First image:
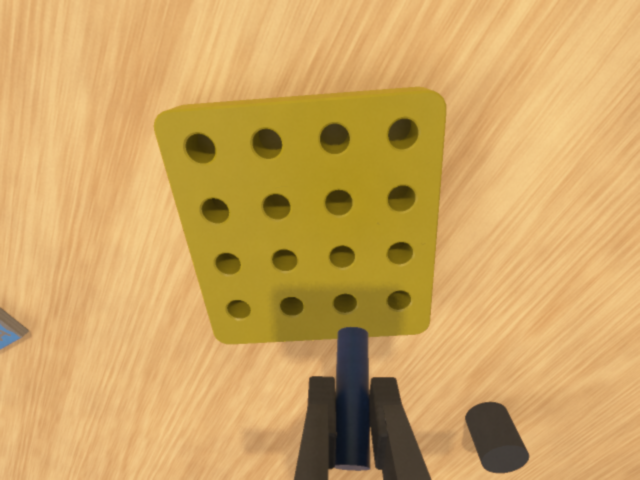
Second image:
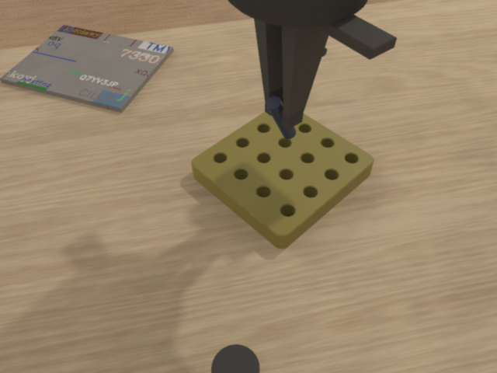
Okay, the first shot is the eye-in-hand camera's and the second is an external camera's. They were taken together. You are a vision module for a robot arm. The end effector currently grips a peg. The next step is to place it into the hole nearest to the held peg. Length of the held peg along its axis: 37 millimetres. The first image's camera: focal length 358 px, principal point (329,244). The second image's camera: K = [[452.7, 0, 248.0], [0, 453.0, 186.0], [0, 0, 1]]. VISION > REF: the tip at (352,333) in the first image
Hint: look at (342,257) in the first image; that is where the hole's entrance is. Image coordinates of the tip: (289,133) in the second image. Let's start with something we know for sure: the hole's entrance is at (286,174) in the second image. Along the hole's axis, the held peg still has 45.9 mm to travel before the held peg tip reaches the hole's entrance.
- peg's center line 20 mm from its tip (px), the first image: (352,398)
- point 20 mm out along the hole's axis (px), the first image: (343,283)
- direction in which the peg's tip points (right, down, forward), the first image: [0.05, -0.78, 0.62]
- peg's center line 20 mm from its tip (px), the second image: (281,117)
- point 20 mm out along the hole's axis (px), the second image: (287,156)
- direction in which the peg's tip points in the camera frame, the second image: [0.36, 0.43, 0.83]
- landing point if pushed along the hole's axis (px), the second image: (286,176)
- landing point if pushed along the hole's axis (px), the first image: (346,260)
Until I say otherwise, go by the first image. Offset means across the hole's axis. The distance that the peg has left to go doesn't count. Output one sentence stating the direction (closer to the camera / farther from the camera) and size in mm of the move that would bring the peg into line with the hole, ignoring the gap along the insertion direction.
Move it 2 mm closer to the camera.
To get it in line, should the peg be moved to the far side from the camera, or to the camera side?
To the camera side, 2 mm.
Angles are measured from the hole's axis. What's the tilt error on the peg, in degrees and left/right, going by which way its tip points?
5° right
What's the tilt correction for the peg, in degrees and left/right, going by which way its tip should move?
5° left
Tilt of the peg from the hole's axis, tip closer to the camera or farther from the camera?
closer
